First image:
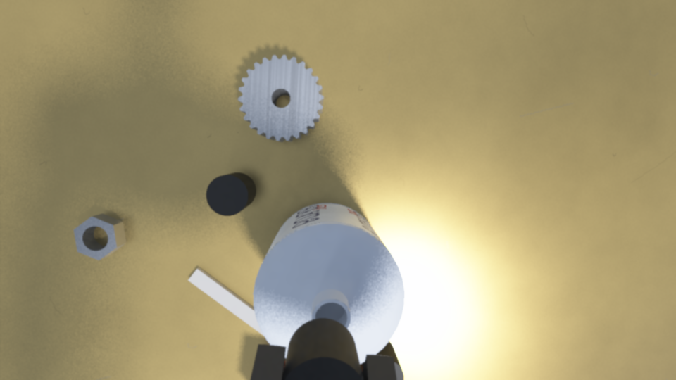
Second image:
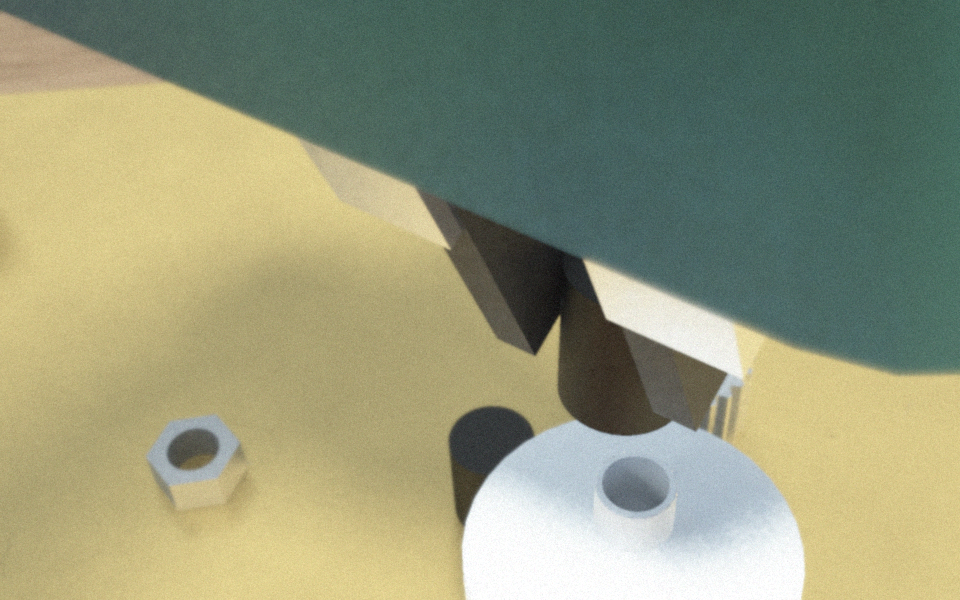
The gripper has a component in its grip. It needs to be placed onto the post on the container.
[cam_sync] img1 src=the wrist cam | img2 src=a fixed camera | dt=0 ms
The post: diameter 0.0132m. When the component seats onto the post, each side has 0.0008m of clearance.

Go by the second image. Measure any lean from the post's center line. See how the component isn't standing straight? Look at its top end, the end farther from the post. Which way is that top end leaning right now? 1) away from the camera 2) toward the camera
1
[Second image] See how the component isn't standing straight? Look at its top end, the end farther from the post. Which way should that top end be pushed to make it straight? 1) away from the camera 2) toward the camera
2
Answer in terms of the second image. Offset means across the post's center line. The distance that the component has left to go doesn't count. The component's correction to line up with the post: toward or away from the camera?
Toward
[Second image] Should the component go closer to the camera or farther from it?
Closer
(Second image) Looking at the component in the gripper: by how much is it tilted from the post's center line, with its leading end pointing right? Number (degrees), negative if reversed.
-1
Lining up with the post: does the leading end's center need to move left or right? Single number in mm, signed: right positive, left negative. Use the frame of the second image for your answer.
3.1
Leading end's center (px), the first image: x=322, y=351
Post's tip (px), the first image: x=331, y=318
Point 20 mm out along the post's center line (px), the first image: x=333, y=346
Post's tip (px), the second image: x=635, y=483
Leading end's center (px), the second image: x=621, y=388
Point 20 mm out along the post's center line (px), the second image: x=641, y=404
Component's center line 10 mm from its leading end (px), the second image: x=625, y=340
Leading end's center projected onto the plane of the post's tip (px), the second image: x=616, y=477
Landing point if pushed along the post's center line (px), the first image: x=321, y=318
